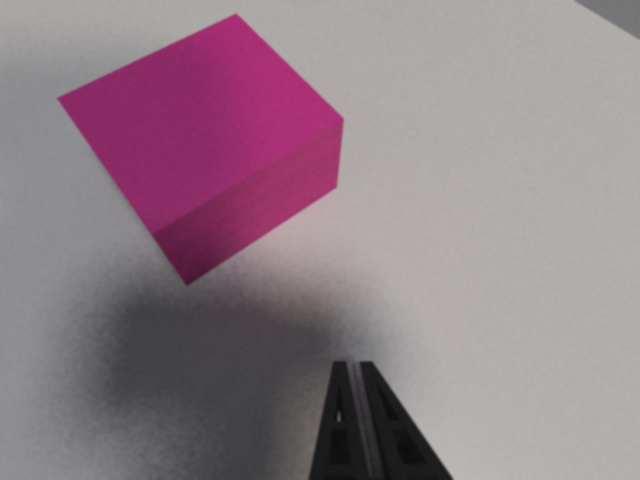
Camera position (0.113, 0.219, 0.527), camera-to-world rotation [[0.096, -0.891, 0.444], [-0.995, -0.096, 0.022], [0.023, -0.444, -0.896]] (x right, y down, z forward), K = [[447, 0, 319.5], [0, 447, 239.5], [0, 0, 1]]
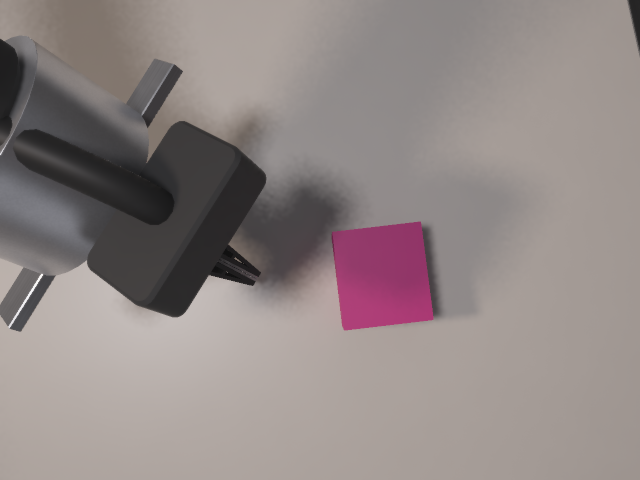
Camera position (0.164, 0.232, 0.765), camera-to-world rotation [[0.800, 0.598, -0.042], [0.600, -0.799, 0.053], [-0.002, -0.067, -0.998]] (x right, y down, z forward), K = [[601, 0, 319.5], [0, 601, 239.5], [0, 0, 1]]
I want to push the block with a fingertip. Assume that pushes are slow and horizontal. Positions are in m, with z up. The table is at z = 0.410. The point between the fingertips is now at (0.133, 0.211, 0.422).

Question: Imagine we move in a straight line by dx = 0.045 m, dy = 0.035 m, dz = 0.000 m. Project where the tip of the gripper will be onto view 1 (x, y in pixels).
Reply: (236, 188)

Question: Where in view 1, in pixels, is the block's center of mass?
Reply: (211, 147)

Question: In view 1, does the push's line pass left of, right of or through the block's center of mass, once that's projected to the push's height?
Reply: Through it

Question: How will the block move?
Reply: It slides along with almost no turn.
